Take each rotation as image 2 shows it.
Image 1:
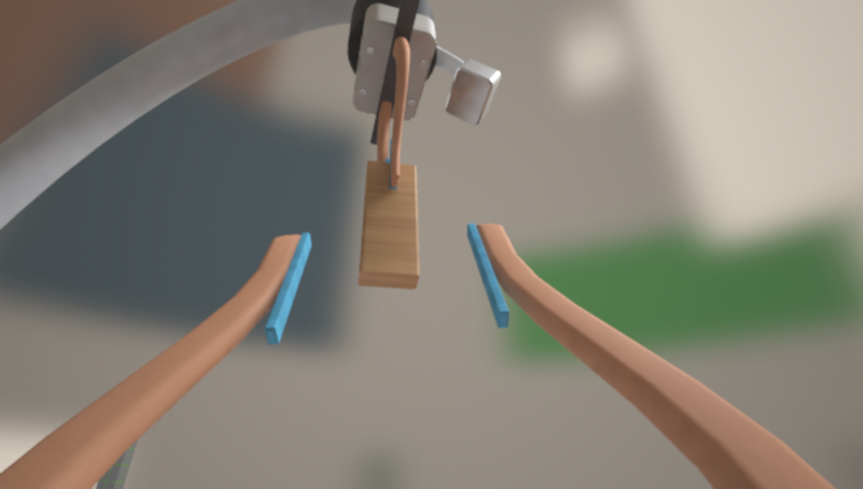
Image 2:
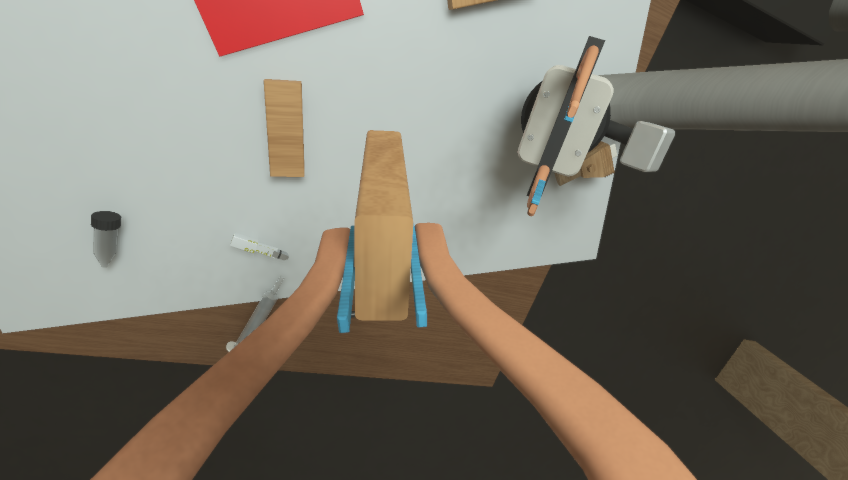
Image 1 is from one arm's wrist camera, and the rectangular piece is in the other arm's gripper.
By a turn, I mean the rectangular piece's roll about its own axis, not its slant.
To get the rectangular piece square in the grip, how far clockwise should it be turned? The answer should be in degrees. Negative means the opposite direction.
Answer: -5
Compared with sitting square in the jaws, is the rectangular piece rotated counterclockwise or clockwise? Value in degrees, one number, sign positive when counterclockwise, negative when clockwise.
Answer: -5
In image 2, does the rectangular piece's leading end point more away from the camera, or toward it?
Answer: Away
